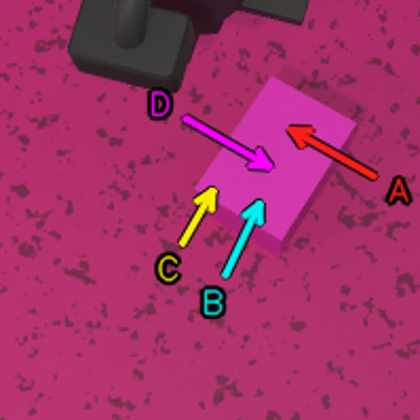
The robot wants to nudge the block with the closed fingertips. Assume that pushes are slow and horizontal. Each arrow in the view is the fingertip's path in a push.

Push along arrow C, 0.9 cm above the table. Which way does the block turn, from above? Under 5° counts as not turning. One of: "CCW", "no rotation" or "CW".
CW
